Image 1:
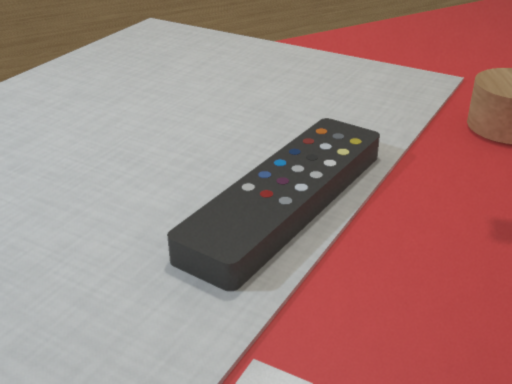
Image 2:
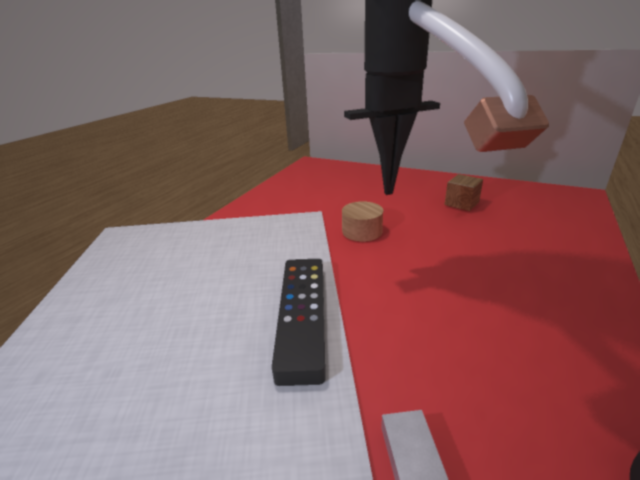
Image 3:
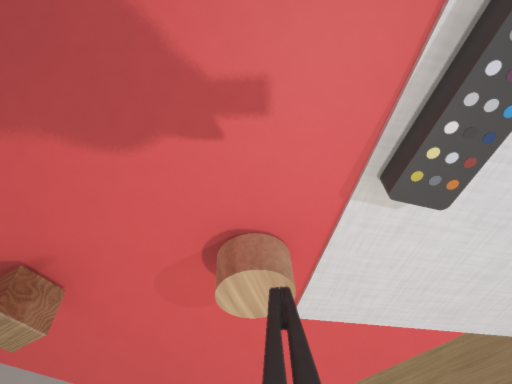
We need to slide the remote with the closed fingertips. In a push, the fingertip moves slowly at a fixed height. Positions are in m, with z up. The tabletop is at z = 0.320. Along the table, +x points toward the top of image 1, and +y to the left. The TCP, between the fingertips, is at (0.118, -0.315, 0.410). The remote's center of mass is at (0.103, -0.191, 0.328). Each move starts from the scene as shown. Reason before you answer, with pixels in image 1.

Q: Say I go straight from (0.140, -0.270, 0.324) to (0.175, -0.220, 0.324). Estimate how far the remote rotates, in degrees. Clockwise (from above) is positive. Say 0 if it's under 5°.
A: Center of mass: (286, 190)
Path: (411, 163) to (326, 137)
Looking along the push, its line passes 0.076 m right of the center of mass.
Pushing on the right turns it counterclockwise.
Answer: -22

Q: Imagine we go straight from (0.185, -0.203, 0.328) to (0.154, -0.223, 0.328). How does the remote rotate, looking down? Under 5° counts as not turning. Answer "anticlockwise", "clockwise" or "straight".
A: Center of mass: (286, 190)
Path: (299, 125) to (333, 147)
Looking along the push, its line passes 0.054 m left of the center of mass.
Pushing on the left turns it clockwise.
Answer: clockwise
